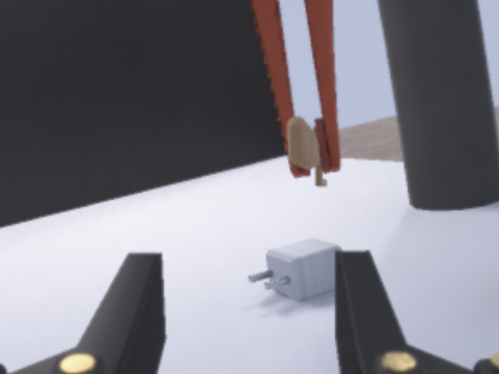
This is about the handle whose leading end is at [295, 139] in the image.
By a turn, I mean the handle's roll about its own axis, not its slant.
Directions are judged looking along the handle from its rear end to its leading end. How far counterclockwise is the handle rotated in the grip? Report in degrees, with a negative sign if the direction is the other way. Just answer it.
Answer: 8
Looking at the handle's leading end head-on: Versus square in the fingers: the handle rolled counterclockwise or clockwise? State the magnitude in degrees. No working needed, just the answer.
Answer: clockwise, 8°
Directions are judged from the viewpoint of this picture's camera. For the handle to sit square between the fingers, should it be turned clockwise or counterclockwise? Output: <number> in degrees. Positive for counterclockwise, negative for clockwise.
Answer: 8
